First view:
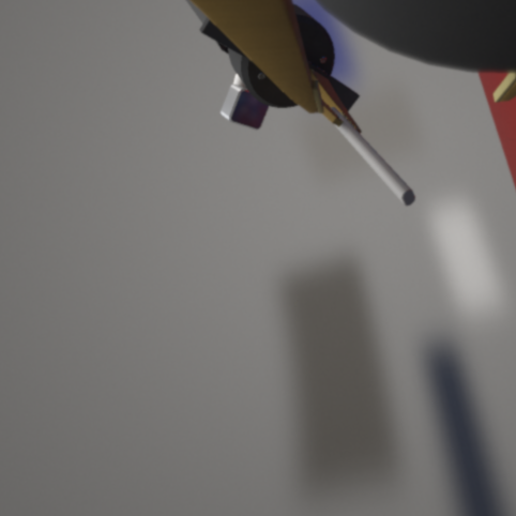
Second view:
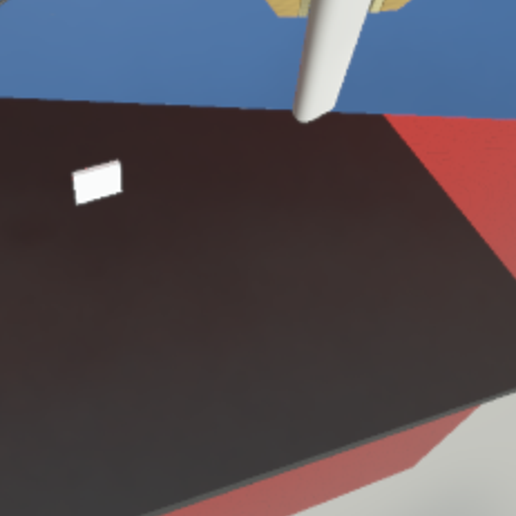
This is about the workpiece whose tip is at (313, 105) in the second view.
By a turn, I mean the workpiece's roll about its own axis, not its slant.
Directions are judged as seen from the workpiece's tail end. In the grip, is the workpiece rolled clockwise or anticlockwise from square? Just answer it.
Anticlockwise
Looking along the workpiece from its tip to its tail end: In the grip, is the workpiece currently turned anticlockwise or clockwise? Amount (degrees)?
Clockwise, 24°
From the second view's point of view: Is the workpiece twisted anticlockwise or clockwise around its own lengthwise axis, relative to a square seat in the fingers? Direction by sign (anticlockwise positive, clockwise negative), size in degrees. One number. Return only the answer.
+24
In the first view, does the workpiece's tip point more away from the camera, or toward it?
Toward
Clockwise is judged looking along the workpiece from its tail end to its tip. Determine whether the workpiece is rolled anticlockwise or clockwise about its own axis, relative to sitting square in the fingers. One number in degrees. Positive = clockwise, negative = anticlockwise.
-24
